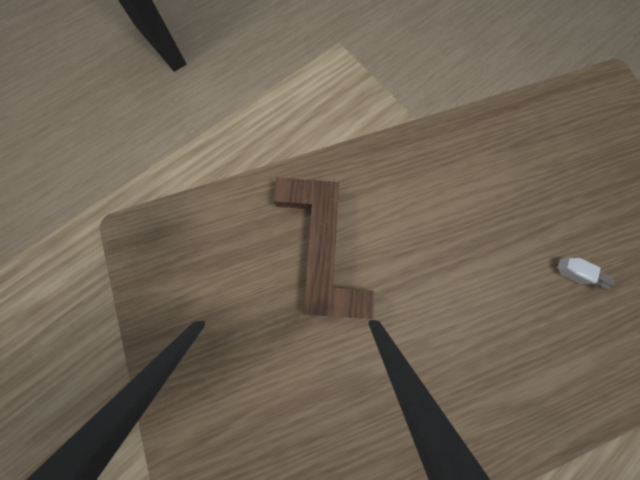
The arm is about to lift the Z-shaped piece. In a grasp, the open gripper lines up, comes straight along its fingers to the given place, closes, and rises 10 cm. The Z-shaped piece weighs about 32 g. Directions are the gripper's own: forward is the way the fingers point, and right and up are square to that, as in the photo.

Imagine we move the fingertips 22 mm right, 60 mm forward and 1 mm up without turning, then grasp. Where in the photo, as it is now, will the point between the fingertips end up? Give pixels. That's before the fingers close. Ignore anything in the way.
(320, 281)

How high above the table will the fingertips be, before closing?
7 mm

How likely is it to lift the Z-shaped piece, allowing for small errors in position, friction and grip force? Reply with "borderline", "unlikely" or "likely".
likely
